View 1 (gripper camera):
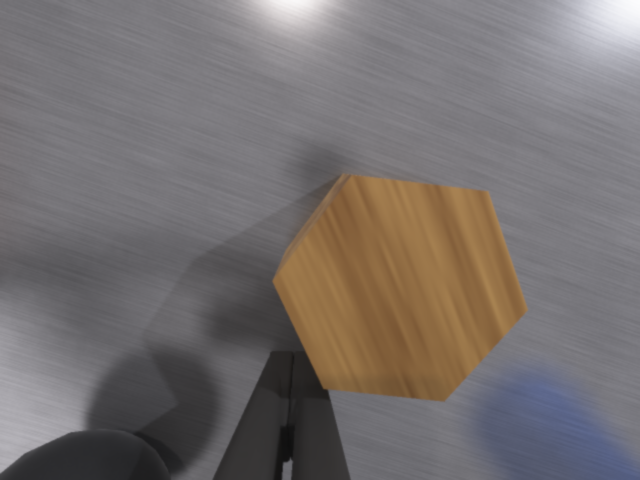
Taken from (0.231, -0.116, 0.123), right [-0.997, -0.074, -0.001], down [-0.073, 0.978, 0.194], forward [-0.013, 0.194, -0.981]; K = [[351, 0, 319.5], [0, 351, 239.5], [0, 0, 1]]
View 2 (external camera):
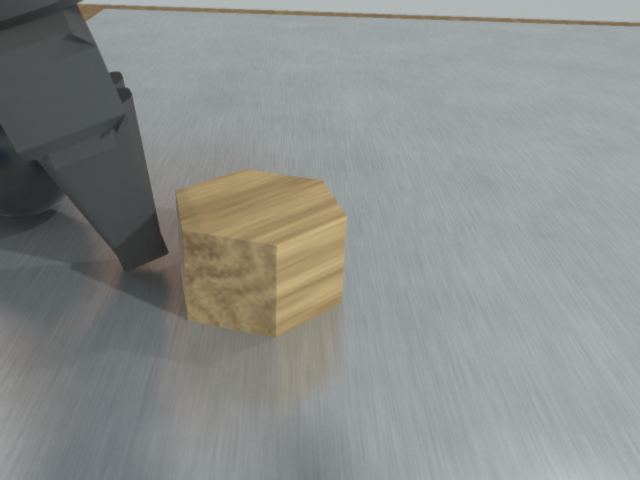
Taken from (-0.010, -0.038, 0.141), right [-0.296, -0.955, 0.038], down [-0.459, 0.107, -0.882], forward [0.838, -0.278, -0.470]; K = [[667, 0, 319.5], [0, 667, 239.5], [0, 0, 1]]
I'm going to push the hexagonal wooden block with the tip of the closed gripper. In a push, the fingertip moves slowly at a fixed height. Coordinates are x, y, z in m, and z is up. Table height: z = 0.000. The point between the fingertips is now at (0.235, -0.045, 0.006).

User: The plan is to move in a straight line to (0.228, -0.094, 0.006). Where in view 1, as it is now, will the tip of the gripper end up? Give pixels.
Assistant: (326, 238)

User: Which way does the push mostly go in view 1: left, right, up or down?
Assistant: up

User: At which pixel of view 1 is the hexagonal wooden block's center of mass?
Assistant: (387, 274)

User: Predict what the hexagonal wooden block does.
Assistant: It slides, and turns clockwise by about 40° (seen from above).

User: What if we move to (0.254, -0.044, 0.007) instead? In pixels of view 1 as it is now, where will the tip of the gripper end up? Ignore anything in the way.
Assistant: (242, 369)

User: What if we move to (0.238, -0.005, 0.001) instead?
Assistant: (281, 452)

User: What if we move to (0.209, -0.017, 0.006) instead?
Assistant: (359, 438)

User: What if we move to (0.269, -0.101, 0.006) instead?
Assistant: (204, 208)
